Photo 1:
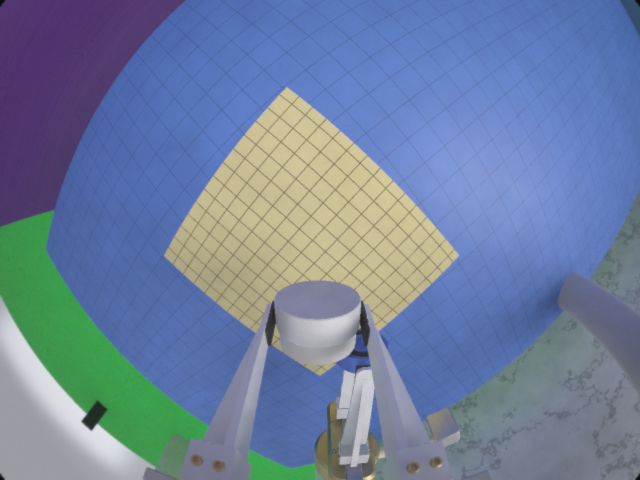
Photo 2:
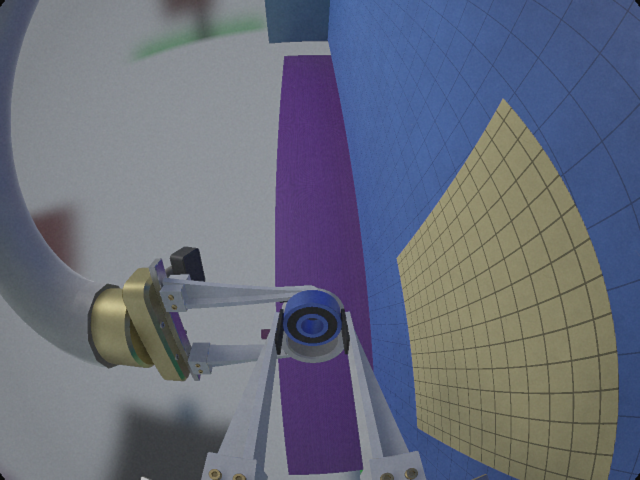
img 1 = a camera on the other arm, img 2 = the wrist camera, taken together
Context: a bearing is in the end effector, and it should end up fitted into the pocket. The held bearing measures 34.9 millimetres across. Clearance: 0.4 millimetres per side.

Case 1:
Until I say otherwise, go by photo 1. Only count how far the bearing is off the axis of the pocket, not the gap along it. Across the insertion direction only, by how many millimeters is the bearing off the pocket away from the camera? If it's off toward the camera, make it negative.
+2.9 mm

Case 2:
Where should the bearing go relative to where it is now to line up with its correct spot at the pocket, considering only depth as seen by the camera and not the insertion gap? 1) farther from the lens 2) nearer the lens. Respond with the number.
2

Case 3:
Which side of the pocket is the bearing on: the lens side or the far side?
the far side

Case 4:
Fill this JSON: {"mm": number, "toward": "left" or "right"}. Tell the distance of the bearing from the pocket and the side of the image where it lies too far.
{"mm": 28.9, "toward": "right"}

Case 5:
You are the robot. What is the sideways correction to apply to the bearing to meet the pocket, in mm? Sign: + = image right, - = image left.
-28.9 mm
